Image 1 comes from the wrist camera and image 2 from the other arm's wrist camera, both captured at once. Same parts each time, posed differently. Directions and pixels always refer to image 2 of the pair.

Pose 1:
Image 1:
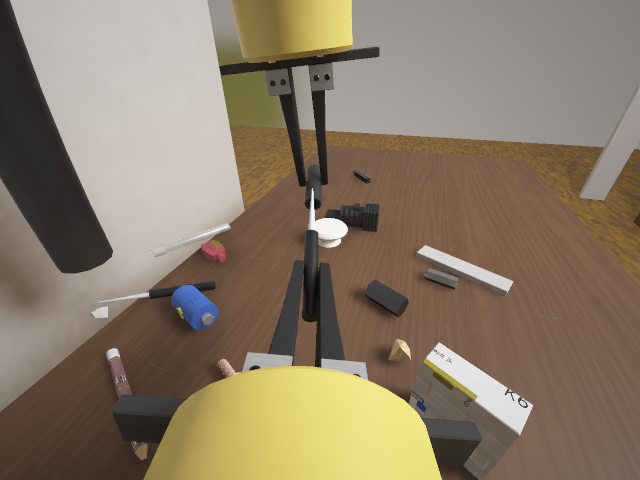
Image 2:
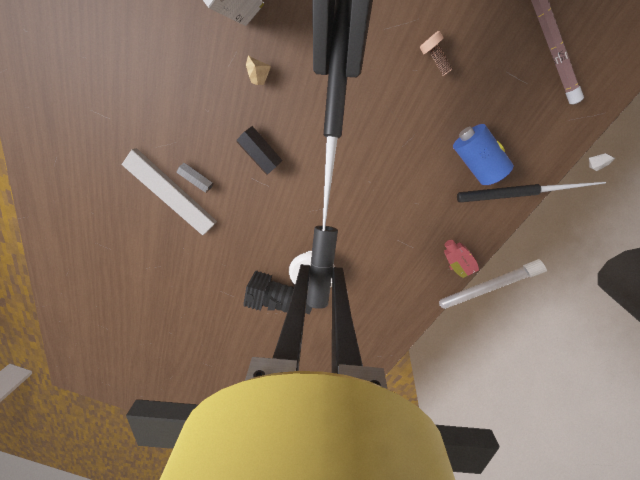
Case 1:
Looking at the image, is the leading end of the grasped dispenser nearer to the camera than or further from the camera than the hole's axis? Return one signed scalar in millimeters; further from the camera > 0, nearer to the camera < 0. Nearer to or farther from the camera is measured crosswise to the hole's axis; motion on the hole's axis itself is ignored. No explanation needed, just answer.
-19
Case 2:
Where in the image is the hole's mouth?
[326, 228]
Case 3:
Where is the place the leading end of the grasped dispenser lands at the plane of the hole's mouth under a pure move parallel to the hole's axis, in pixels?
[323, 235]
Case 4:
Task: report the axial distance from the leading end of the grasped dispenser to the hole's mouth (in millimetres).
3

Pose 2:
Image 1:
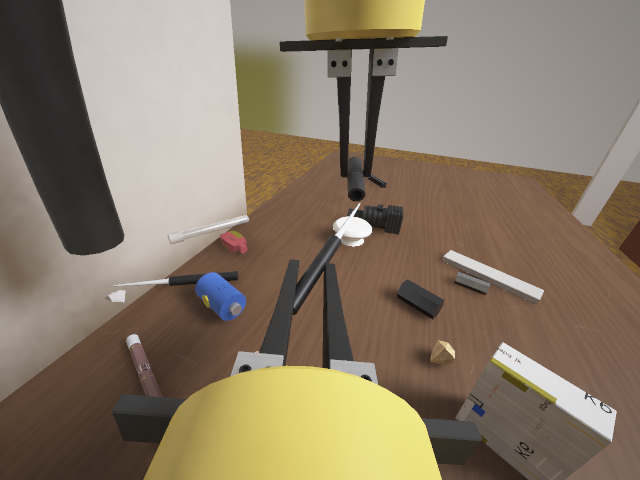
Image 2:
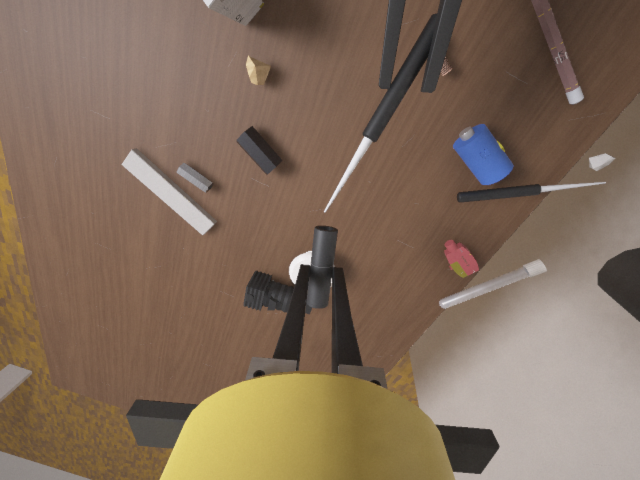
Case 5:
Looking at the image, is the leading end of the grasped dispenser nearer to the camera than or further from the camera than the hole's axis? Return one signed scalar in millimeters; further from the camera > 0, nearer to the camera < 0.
+2
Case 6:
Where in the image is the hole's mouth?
[326, 228]
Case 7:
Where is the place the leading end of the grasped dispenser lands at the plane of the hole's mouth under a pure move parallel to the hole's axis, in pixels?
[322, 227]
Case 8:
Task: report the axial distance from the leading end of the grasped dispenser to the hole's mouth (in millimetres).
10
